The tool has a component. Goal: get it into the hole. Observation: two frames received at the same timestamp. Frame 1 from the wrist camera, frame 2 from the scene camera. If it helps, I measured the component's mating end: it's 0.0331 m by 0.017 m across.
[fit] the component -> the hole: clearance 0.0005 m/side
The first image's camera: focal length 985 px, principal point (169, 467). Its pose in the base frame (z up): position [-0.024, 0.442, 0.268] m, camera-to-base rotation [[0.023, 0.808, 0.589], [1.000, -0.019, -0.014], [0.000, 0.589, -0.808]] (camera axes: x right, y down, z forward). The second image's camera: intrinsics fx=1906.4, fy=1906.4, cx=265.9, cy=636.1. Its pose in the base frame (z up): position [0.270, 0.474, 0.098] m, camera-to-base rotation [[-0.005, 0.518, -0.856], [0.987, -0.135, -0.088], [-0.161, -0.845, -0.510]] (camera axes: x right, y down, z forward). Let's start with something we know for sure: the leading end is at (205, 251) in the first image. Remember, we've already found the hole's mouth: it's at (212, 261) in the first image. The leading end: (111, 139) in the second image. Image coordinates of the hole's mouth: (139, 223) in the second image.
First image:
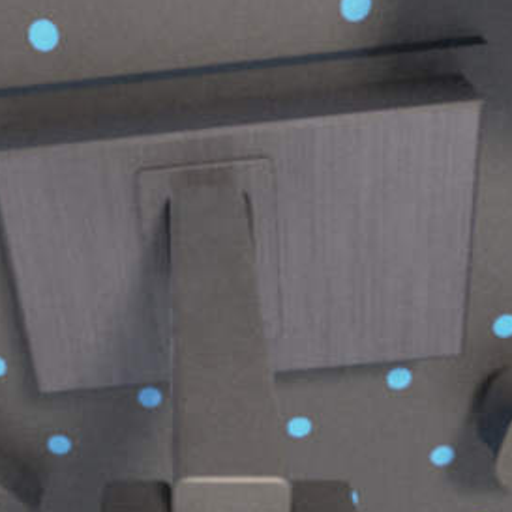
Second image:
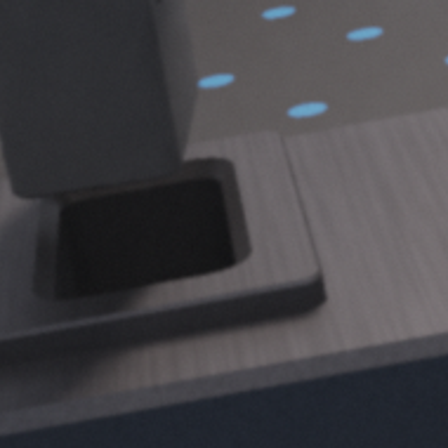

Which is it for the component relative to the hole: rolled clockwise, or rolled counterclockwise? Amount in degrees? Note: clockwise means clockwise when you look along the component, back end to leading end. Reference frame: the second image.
6 degrees clockwise
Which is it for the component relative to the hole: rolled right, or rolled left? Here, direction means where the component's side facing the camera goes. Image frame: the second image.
left
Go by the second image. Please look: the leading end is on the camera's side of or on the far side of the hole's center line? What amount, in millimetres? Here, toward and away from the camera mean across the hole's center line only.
6 mm to the far side
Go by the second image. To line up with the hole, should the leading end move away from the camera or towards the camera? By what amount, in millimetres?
6 mm towards
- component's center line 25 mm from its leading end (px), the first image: (208, 297)
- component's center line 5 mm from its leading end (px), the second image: (101, 91)
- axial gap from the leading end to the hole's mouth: 7 mm
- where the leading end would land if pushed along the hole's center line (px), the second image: (125, 206)
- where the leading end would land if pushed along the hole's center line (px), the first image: (204, 239)
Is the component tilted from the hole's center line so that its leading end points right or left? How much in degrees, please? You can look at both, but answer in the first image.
0 degrees
